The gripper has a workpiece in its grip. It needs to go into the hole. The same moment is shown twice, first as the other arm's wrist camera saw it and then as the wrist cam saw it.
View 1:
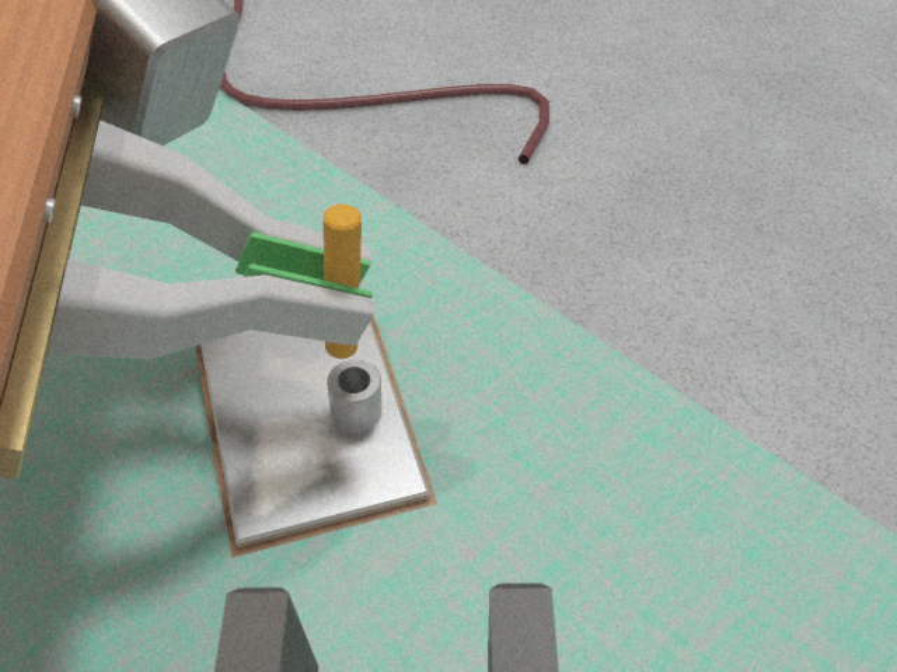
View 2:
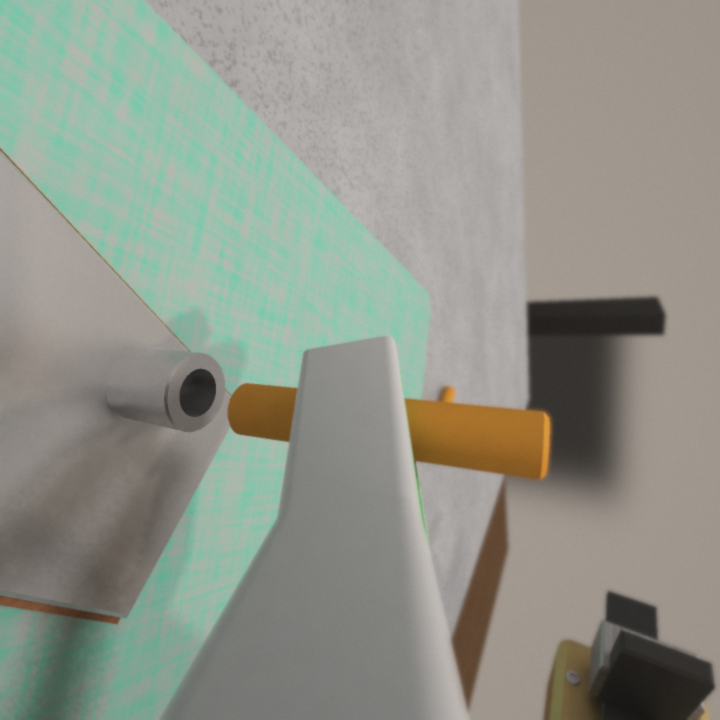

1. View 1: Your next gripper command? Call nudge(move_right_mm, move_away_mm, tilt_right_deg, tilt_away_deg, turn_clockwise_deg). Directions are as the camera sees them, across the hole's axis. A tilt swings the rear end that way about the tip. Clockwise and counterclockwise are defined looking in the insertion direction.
nudge(2.9, -1.7, -3, 0, 0)
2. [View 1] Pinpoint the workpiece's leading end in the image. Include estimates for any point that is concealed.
(341, 347)
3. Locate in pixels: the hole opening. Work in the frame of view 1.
(354, 380)
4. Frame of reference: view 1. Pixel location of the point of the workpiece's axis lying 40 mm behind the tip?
(342, 244)
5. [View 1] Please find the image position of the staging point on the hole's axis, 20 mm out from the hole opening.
(351, 336)
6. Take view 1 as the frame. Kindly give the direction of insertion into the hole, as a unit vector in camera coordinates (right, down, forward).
[-0.04, 0.63, 0.77]
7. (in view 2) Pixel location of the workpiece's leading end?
(241, 408)
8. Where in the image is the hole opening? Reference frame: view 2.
(198, 392)
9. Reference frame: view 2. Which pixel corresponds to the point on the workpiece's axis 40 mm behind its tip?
(473, 436)
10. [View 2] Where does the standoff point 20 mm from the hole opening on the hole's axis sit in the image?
(283, 408)
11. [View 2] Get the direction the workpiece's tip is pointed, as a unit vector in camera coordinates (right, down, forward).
[-0.93, -0.06, 0.36]
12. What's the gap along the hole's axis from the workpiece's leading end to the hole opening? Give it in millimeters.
13 mm
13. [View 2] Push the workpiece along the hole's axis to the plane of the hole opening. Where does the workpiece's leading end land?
(185, 397)
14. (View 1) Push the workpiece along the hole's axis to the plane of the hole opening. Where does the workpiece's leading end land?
(343, 376)
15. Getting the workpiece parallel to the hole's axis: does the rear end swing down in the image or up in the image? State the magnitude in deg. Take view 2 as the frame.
Down, 3°
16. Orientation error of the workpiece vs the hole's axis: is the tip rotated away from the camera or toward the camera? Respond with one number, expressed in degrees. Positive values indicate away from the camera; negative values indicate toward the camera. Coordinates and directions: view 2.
-2
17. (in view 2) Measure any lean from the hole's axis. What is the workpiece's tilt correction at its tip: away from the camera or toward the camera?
The tip needs 2° away from the camera.
